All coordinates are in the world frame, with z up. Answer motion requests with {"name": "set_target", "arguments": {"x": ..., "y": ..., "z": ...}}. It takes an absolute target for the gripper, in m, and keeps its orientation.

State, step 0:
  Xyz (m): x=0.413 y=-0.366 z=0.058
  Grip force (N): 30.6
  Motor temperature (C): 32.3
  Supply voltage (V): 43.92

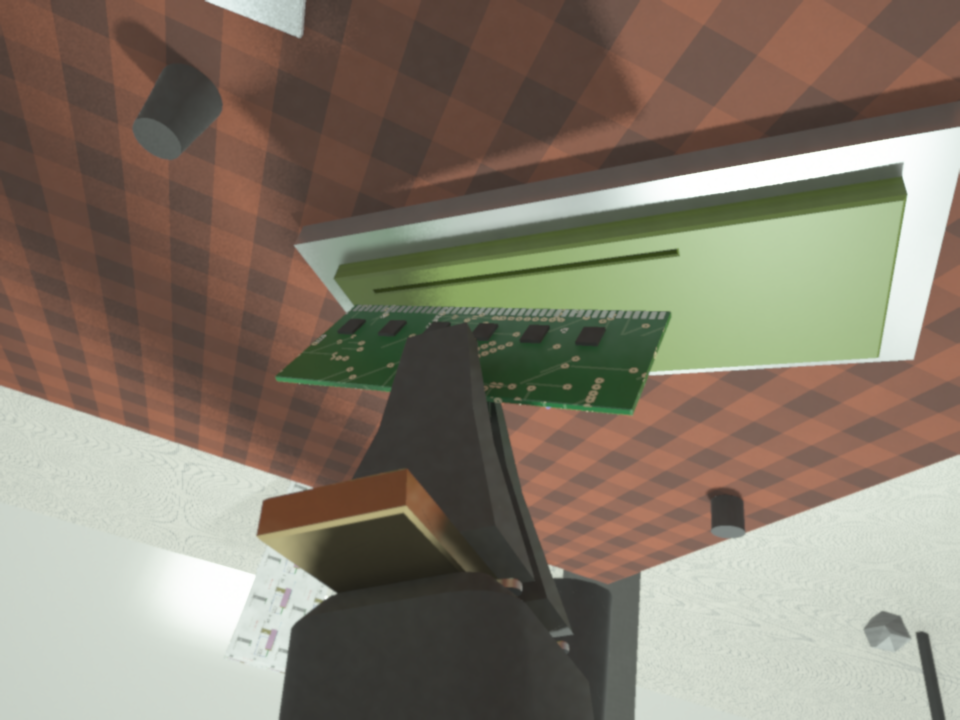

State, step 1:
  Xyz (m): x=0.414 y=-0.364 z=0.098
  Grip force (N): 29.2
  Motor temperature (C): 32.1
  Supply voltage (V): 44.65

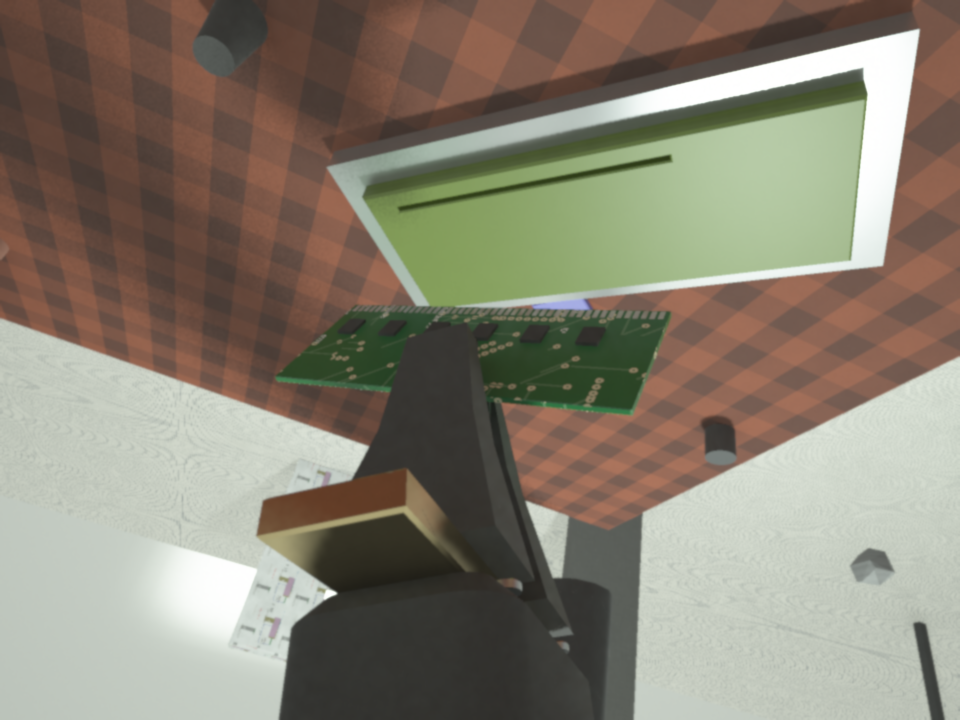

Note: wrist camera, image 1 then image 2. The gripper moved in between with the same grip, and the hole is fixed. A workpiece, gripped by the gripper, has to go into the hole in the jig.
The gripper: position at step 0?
x=0.413 y=-0.366 z=0.058

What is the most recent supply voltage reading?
44.65 V
